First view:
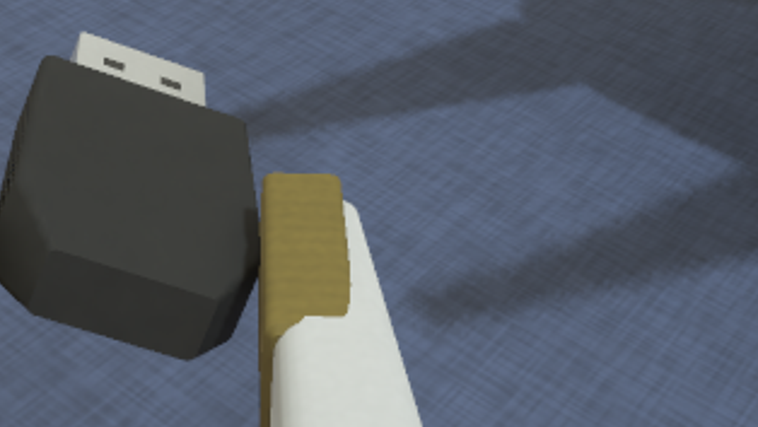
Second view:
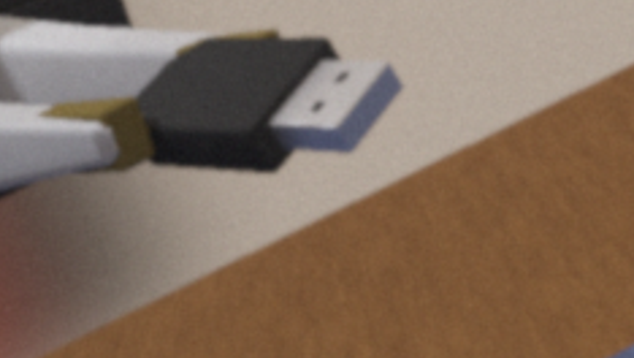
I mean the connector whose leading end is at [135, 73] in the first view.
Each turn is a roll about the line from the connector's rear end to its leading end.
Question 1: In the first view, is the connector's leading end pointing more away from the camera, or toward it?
Away
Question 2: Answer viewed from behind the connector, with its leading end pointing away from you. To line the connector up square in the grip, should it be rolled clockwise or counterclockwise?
Counterclockwise
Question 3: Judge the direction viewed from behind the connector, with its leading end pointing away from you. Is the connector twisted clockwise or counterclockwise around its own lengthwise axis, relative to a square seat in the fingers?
Clockwise
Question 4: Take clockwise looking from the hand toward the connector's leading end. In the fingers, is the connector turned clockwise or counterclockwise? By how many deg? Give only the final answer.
Clockwise, 20°
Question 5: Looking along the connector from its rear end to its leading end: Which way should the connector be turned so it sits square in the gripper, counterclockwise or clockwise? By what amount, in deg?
Counterclockwise, 20°
